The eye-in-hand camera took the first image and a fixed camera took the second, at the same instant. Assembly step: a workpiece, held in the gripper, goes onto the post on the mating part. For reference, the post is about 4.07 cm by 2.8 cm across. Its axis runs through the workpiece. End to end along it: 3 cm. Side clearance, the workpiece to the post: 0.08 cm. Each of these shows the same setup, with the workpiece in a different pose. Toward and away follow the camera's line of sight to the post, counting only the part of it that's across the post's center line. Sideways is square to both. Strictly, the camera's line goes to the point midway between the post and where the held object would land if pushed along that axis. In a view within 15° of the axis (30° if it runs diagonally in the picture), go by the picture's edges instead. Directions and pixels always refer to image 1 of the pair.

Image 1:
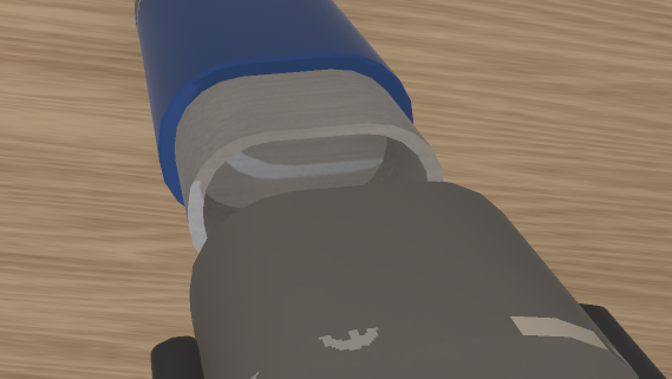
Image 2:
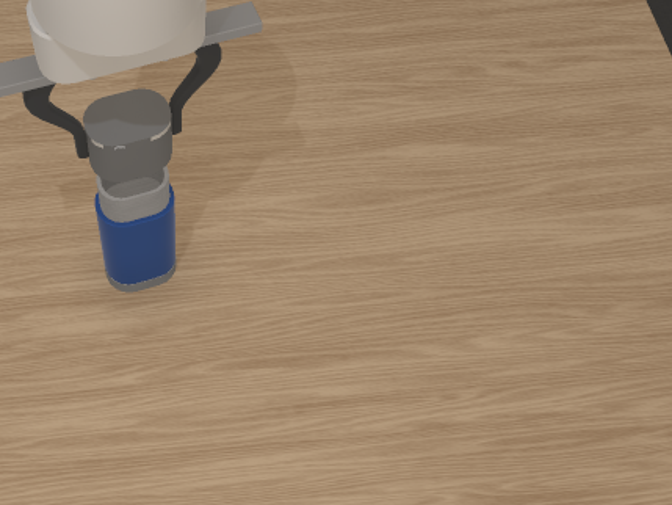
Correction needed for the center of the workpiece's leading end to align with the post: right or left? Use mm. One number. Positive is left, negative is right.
0
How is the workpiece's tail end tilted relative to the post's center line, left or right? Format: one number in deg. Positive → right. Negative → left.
0
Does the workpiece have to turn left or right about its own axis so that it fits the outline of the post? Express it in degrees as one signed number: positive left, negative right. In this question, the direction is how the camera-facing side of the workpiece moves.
0
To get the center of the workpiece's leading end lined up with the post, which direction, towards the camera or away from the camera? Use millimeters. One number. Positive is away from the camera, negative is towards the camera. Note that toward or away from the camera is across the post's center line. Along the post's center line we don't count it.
0
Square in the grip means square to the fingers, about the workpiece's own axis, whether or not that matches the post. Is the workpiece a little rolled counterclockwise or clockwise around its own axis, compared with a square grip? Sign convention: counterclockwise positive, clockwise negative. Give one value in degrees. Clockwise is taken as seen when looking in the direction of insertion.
0
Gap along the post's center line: 21 mm

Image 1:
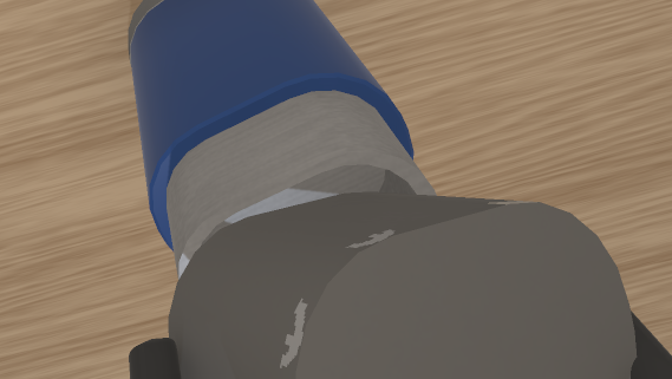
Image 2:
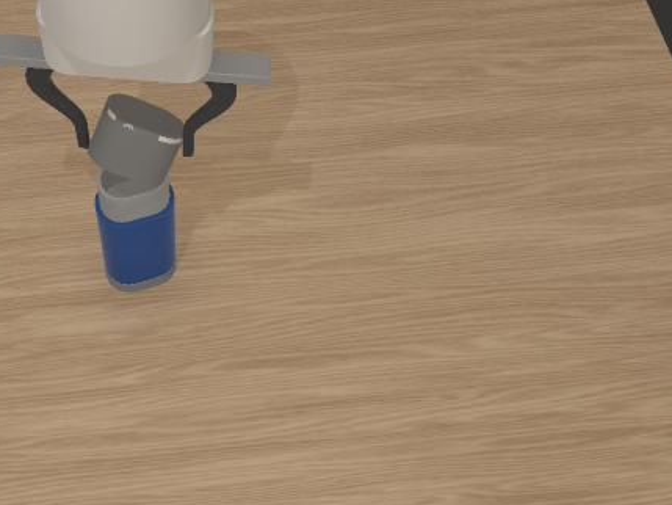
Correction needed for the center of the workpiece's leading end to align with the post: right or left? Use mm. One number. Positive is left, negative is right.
-3
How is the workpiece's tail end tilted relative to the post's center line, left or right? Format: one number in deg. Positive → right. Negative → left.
28
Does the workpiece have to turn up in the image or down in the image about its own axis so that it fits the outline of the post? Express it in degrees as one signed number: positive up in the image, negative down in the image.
-23
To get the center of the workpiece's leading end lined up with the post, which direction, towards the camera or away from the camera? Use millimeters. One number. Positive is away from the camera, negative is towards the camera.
0
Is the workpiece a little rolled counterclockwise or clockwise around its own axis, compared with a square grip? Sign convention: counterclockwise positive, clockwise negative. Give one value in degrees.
6
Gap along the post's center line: 13 mm

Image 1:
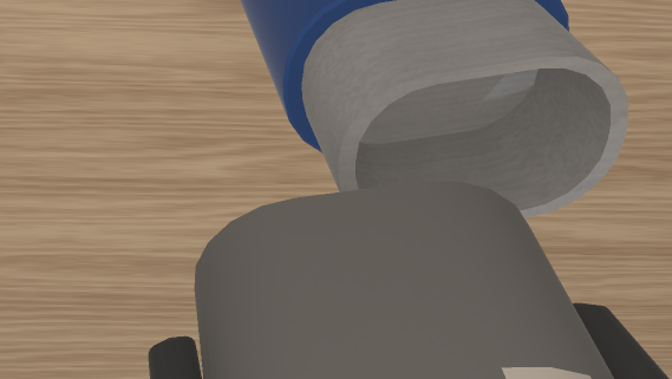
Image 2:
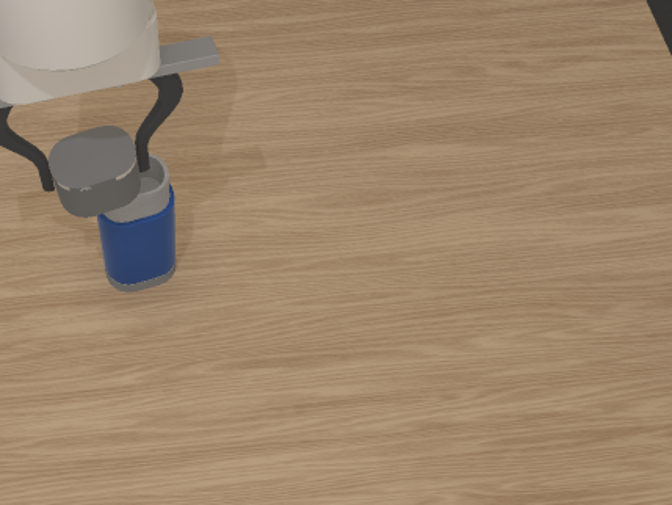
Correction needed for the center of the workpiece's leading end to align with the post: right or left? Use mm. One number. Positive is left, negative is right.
-23
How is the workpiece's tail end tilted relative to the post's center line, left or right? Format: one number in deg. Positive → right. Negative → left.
-4
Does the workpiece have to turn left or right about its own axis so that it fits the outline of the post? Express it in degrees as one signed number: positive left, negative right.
-1
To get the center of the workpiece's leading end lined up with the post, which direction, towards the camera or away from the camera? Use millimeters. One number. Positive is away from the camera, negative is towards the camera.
0
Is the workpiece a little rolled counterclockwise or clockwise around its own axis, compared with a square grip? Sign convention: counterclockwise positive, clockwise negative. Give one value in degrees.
6
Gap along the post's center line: 11 mm
